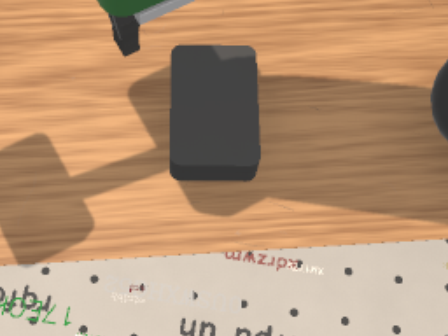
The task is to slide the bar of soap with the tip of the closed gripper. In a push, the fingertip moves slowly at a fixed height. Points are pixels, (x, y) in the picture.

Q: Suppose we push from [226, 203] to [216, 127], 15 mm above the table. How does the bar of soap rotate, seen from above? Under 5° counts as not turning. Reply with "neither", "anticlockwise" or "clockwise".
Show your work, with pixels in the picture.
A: In the picture, it goes mostly up.
The center of mass is at [213, 112].
The push's line passes through the center of mass.
Pushing up, through the center of mass, slides it with almost no turn.
Answer: neither
